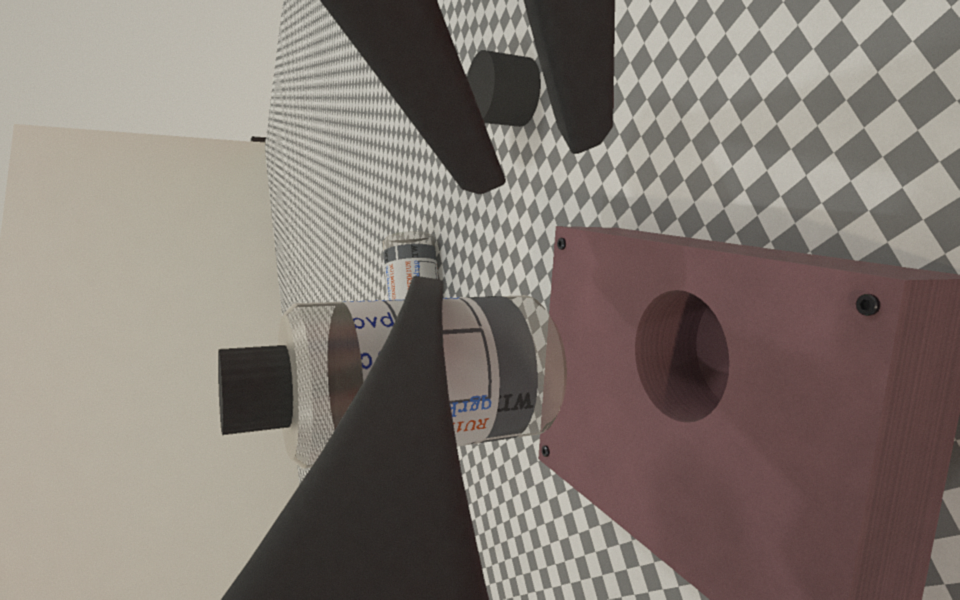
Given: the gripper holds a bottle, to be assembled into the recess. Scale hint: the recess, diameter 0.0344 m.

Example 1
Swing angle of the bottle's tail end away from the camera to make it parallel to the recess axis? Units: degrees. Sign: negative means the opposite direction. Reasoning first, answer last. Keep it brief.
If it were straight, the bottle would be seen about 60° from end-on
It's seen about 60° from end-on
Its tail end leans 60 - 60 = 0°
So: 0
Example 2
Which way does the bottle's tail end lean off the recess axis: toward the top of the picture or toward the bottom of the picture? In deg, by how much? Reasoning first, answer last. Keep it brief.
Leading end at [533, 363]
50 mm back along its center line: [314, 383]
If it were straight, that would be at [314, 382]
The difference has a component of 1.3 px toward the bottom of the picture
At about 5.08 px/mm, that's 1.3 / 5.08 = 0.3 mm
Its tail end leans asin(0.3 / 50) = 0° that way
So: 0 degrees
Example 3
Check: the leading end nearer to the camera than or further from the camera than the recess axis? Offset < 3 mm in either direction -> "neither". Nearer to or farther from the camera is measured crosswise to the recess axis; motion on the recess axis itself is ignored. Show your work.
Leading end at [533, 363], recess at [677, 355]
Gap along the axis ≈ 42.8 mm
Pushed straight in, it lands at [675, 352]
Its miss has a component of 1.2 px further from the camera
Scale that way ≈ 2.69 px/mm
Offset = 1.2 / 2.69 = 0.4 mm
So: neither
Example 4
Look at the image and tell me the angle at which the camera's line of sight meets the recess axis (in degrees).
48 degrees
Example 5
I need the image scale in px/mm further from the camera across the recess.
2.7
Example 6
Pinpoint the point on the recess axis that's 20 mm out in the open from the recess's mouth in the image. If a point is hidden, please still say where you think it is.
[615, 361]
